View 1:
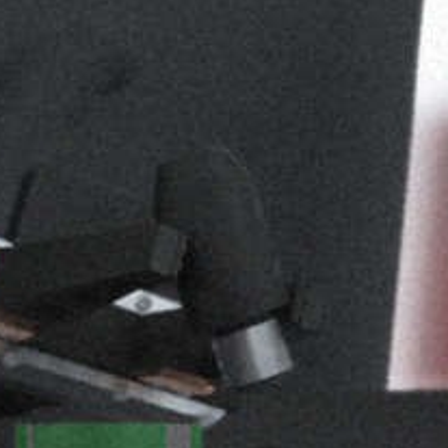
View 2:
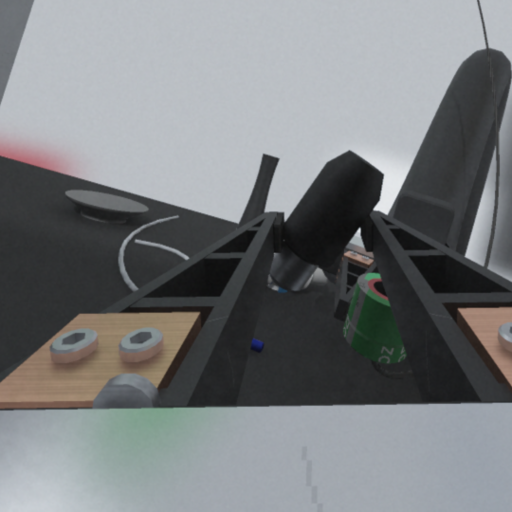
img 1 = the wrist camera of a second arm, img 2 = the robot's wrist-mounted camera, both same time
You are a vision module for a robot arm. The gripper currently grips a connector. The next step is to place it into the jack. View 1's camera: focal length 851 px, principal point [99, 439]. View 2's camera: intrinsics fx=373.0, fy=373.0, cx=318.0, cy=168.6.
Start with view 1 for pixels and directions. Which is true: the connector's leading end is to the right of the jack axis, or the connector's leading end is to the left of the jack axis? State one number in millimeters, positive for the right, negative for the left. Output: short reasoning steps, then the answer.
Leading end at [261, 385], jack at [107, 425]
Gap along the axis ≈ 8.6 mm
Pushed straight in, it lands at [261, 429]
Its miss has a component of 150.4 px to the right
Scale that way ≈ 5.83 px/mm
Offset = 150.4 / 5.83 = 25.8 mm
Answer: 25.8

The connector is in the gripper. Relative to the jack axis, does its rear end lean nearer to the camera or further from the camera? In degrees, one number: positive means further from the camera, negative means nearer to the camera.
-10

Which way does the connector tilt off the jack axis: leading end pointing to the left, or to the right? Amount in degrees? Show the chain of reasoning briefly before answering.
Leading end at [261, 385]
30 mm back along its center line: [215, 239]
If it were straight, that would be at [261, 234]
The difference has a component of 47.3 px to the left
At about 5.17 px/mm, that's 47.3 / 5.17 = 9.1 mm
Its rear end leans asin(9.1 / 30) = 18° that way, so its leading end points to the right
Answer: Right, 18°

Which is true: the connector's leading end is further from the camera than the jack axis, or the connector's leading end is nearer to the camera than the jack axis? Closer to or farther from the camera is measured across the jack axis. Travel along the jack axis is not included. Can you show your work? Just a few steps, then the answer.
View 1: leading end at [261, 385], jack at [107, 425]
View 2: leading end at [282, 280], jack at [390, 290]
Let g be the gap along the axis, d the offset away from view 1's camera, and s the offset to the right in view 1
s ≈ 25.8 mm
In view 1 it looks 7.8 mm out along the axis: 1.0 g - 0.02 d = 7.8
In view 2 it looks -9.2 mm out along the axis: 0.91 g - 0.4 d + 0.06 s = -9.2
Solving: g = 8.7 mm, d = 46.7 mm
Answer: Further

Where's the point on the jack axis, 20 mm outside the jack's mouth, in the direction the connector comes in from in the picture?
[107, 289]

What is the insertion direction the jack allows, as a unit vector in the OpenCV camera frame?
[0.00, 1.00, 0.00]

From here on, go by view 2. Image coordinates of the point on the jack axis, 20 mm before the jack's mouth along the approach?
[404, 244]

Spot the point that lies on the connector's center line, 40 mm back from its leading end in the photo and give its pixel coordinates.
[354, 178]

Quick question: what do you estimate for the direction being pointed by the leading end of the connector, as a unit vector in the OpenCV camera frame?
[-0.57, 0.81, 0.14]

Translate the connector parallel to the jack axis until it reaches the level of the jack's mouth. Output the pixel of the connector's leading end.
[275, 304]

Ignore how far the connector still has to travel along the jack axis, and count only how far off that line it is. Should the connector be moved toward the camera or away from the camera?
away from the camera

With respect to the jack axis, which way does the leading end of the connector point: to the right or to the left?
Left
